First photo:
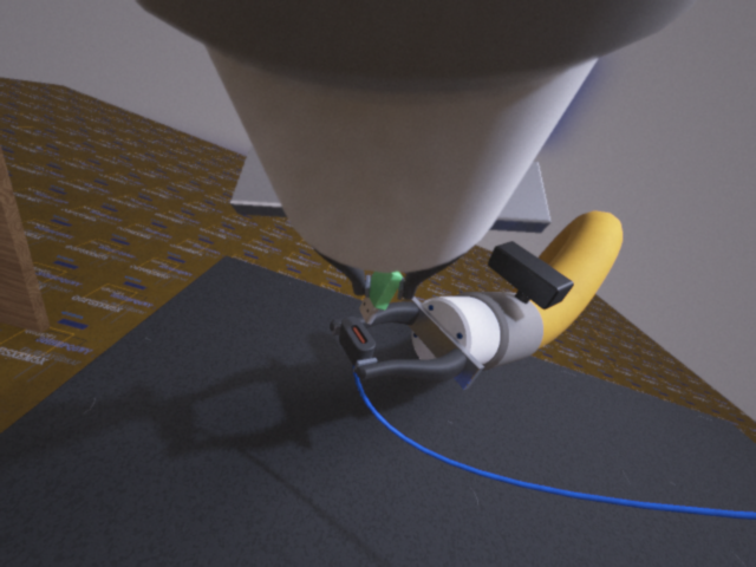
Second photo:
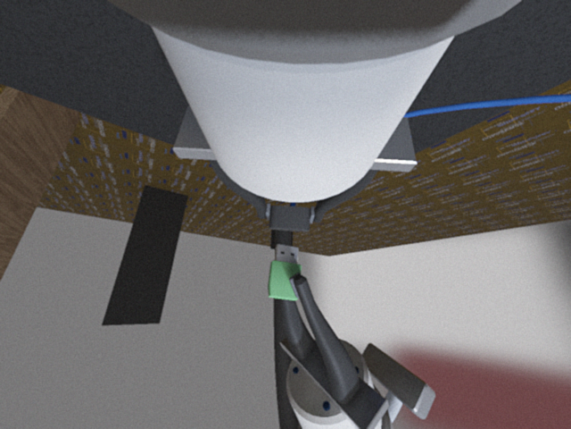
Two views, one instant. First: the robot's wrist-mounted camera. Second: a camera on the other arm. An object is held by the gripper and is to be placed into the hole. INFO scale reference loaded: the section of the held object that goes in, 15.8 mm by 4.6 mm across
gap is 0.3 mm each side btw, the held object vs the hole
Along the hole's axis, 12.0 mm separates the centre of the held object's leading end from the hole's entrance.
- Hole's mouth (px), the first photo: [359, 333]
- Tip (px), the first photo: [365, 315]
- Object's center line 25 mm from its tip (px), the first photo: [384, 281]
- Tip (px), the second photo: [287, 246]
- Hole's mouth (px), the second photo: [291, 230]
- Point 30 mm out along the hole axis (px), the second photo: [288, 273]
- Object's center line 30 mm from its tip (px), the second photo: [283, 292]
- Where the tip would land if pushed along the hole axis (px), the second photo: [288, 229]
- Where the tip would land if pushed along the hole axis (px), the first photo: [362, 330]
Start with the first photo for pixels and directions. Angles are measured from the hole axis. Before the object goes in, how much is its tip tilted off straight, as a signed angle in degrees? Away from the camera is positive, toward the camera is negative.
-13°
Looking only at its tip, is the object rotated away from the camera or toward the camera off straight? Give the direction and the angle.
Toward the camera, 13°
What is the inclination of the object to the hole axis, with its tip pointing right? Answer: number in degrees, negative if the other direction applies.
-16
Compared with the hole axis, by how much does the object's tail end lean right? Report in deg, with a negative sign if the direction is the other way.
16
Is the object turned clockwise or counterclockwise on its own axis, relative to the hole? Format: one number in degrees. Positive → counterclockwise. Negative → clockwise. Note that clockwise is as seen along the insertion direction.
-14
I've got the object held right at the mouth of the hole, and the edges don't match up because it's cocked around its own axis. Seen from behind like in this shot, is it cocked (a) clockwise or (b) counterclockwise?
a
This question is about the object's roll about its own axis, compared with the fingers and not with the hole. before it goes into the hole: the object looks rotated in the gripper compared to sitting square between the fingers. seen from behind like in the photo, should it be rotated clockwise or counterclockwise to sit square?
clockwise
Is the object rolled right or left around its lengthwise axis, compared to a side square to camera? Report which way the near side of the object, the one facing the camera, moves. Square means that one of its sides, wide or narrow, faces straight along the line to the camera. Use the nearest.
Right
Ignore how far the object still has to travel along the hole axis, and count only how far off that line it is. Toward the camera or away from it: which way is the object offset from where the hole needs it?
Away
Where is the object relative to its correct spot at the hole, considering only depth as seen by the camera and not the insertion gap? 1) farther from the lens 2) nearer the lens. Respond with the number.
1
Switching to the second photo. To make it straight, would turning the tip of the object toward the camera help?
Yes
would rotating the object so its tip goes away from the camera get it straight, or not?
no
